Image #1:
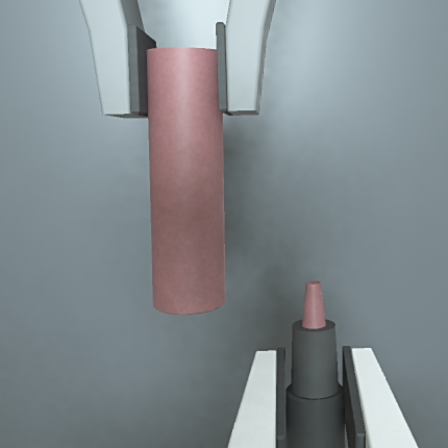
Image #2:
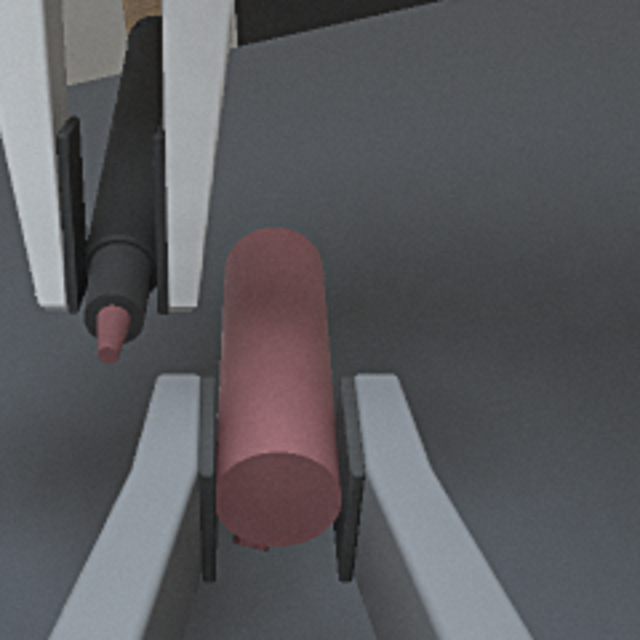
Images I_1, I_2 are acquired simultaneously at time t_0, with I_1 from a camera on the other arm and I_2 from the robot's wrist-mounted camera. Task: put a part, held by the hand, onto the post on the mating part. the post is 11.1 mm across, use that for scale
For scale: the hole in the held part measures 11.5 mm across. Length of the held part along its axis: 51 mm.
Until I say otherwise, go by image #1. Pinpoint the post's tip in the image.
x=313, y=282

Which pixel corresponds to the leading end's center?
x=189, y=303

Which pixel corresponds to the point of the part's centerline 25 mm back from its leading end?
x=187, y=181

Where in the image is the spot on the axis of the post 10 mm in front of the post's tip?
x=312, y=239

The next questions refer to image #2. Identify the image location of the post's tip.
x=108, y=355

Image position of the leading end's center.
x=274, y=271

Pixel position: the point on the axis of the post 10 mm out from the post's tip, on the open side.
x=102, y=394

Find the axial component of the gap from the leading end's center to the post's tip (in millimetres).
0.3

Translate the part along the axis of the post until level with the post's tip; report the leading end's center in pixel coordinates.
x=273, y=269

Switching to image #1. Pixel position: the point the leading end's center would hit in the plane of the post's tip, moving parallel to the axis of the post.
x=189, y=305

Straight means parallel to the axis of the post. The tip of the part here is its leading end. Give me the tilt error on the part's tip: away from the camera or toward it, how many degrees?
Away from the camera, 2°

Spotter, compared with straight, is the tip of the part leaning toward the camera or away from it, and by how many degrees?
Away from the camera, 2°

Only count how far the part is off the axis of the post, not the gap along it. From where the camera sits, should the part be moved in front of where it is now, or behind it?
behind

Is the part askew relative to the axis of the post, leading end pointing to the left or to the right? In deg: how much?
1° left

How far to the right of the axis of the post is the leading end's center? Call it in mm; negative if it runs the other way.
-26.6

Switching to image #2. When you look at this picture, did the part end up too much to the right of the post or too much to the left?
right

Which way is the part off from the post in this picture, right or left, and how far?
Right, 24.4 mm
